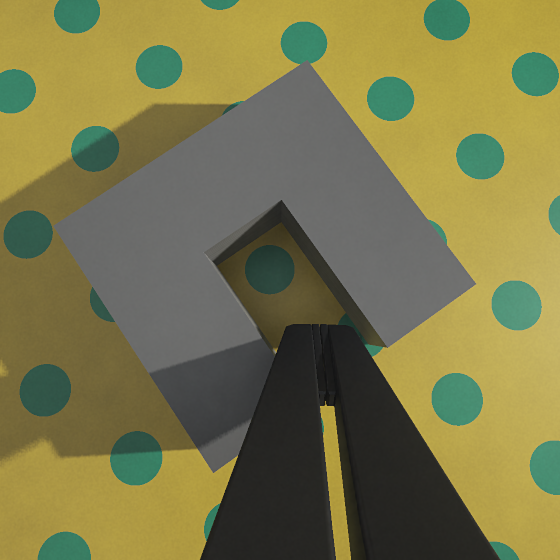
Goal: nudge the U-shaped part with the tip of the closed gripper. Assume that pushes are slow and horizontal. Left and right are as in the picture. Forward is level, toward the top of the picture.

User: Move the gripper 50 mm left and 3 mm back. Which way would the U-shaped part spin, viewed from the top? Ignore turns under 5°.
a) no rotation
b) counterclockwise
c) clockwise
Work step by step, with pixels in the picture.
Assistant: The push goes from [318, 329] to [126, 340].
In the picture, it goes mostly left.
The center of mass is at [258, 252]. Projected to the push's height, it's at [256, 247].
The push's line passes below the center of mass.
Pushing left, below the center of mass, turns it clockwise.
Answer: c

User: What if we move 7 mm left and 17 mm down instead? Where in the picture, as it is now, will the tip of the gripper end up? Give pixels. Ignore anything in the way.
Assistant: [288, 330]

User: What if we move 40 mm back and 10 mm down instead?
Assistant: [317, 479]

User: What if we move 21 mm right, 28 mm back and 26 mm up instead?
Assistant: [446, 477]

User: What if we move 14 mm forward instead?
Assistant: [318, 275]
